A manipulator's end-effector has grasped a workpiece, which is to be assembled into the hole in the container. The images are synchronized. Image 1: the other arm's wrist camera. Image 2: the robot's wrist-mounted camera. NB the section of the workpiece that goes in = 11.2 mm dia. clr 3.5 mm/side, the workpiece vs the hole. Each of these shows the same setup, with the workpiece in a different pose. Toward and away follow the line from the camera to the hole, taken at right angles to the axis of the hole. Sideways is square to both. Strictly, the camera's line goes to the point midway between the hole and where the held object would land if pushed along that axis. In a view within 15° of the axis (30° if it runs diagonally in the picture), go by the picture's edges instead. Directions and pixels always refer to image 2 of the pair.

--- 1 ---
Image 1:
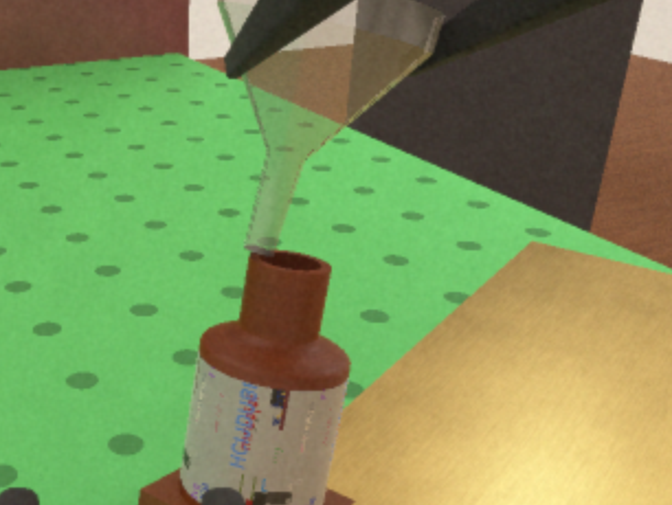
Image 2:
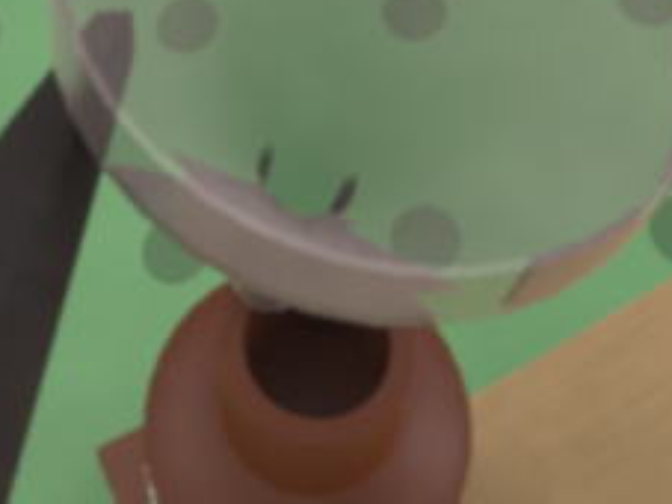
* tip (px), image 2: (267, 276)

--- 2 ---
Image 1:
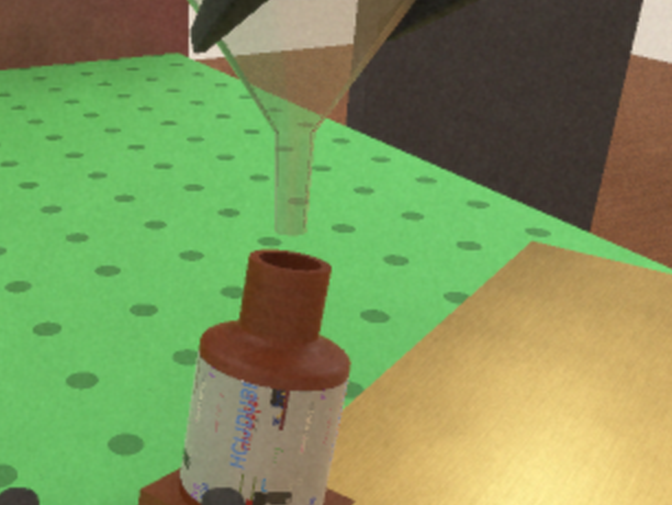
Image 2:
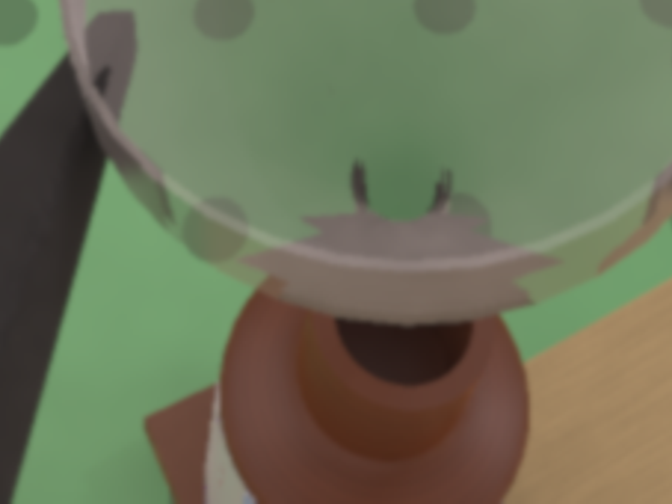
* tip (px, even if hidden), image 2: (400, 285)
